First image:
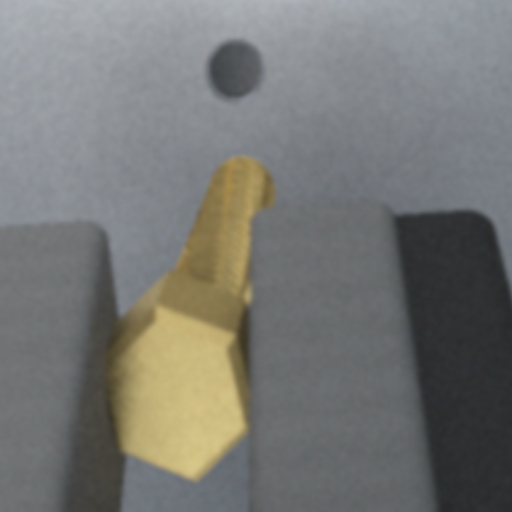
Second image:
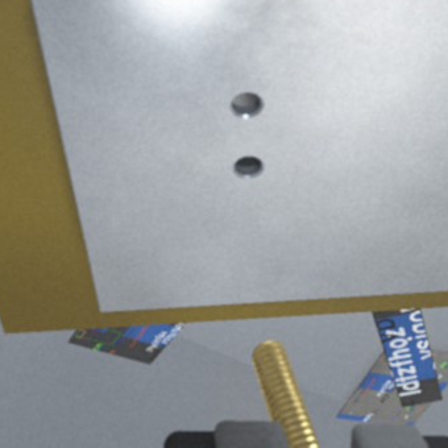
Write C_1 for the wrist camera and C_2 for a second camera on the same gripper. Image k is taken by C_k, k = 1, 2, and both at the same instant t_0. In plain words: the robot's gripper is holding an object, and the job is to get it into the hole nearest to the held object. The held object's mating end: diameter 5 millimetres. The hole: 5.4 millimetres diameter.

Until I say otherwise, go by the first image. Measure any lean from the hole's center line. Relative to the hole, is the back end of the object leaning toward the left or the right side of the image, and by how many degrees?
Toward the left side, 7.0 degrees

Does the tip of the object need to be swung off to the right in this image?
No.
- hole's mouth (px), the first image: (235, 70)
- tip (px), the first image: (243, 189)
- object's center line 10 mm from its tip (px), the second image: (293, 429)
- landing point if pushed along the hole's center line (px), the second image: (237, 162)

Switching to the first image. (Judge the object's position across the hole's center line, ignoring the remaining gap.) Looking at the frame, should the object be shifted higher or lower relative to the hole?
Higher

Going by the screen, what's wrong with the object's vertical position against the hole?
It's low
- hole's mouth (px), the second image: (248, 167)

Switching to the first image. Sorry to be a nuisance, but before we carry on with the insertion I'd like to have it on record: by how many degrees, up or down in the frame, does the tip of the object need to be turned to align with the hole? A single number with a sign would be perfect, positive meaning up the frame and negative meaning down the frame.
-9.6°
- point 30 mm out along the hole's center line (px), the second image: (276, 328)
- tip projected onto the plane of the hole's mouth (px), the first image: (257, 83)
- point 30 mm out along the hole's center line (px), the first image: (215, 154)
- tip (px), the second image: (267, 352)
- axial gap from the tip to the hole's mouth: 34.0 mm

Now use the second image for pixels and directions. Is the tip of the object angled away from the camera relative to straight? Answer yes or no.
yes
